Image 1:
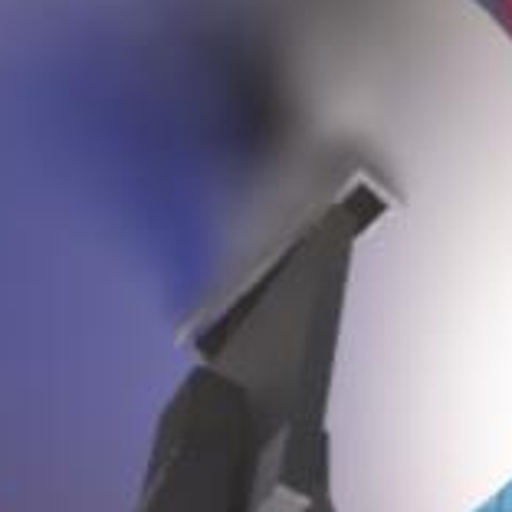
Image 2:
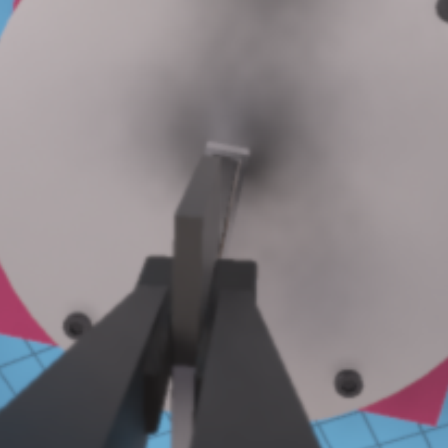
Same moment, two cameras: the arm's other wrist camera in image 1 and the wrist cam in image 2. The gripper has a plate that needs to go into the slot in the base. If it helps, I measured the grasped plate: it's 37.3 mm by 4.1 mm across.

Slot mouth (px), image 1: (286, 281)
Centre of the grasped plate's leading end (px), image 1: (277, 297)
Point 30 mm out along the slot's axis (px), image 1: (267, 399)
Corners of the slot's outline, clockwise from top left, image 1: (191, 347), (360, 186), (389, 210), (219, 368)
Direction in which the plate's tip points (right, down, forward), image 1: [0.06, -0.60, 0.80]
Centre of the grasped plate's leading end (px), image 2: (209, 240)
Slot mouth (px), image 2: (208, 242)
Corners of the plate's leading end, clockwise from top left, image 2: (201, 155), (221, 156), (216, 321), (198, 320)
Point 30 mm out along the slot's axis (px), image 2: (196, 296)
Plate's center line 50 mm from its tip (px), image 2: (190, 323)
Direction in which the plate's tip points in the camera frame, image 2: [0.08, -0.21, 0.98]
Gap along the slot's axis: 2.9 mm
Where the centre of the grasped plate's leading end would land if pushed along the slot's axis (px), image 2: (210, 236)
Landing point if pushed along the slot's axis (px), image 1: (279, 287)
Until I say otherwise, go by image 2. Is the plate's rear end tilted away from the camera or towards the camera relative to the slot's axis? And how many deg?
Towards, 5 degrees
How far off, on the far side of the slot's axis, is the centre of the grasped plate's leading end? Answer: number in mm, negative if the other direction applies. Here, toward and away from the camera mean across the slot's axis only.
-1.5
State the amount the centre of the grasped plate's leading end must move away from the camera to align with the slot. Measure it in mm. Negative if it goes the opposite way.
1.5
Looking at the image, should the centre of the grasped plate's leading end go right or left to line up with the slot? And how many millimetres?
Left, 0.1 mm
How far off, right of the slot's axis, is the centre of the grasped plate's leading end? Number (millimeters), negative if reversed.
0.1
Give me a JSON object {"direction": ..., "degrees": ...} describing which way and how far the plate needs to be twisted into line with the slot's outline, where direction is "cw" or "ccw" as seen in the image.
{"direction": "cw", "degrees": 10}
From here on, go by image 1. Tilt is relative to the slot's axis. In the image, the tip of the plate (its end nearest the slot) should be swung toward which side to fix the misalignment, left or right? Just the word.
left
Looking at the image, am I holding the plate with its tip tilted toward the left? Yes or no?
No
